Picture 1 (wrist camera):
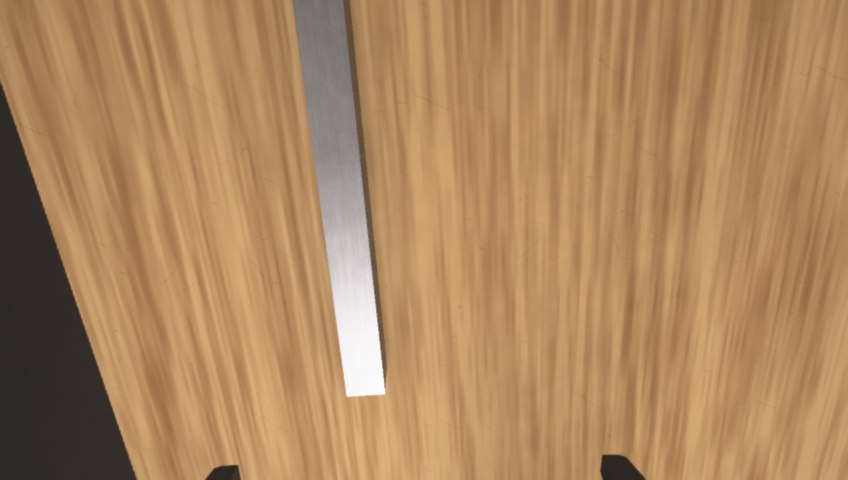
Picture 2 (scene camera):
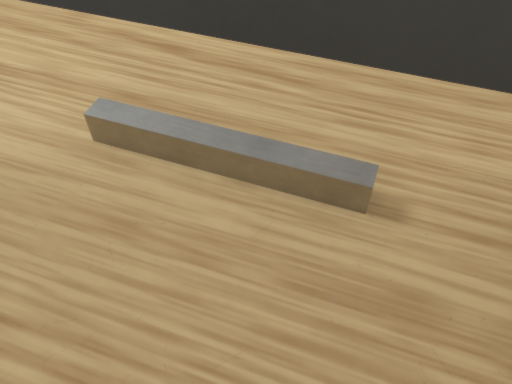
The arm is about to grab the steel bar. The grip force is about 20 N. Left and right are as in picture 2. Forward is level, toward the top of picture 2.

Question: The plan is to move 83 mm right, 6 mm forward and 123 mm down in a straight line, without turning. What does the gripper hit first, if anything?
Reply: Nothing
